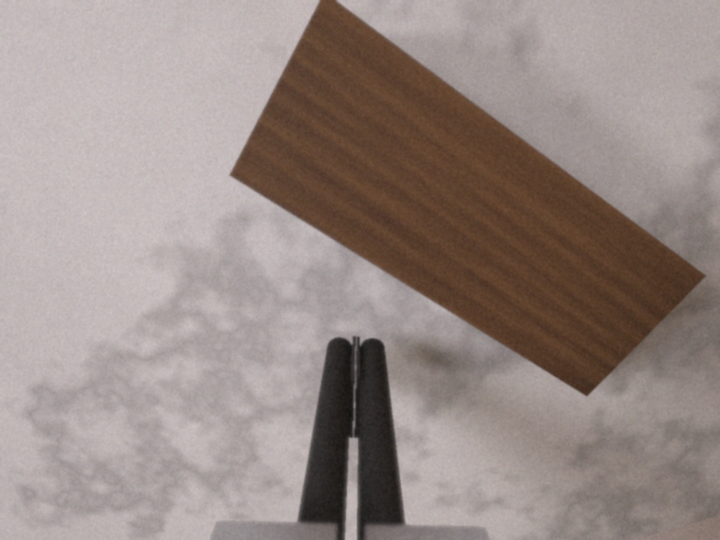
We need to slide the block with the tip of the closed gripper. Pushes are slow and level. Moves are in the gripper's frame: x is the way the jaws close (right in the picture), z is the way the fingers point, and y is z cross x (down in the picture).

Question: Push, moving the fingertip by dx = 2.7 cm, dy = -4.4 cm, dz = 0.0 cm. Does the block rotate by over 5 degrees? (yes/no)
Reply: no

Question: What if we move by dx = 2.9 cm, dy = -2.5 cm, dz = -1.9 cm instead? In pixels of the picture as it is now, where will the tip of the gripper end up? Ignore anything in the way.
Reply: [470, 322]
